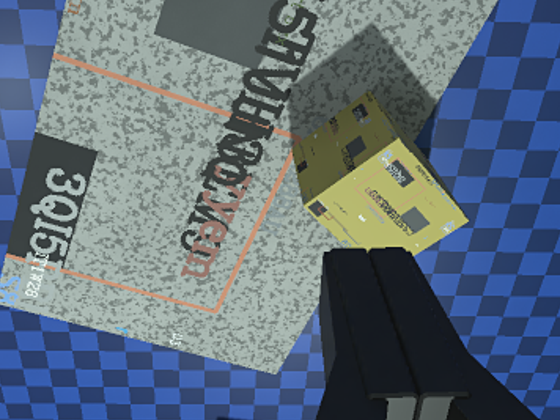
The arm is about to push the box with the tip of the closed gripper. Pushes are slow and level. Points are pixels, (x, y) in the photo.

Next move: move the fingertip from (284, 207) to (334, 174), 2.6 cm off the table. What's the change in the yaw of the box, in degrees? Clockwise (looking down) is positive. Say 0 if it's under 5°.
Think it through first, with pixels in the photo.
In the photo, it goes mostly right.
The center of mass is at (373, 181). Projected to the push's height, it's at (371, 177).
The push's line passes above the center of mass.
Pushing right, above the center of mass, turns it clockwise.
Answer: 24
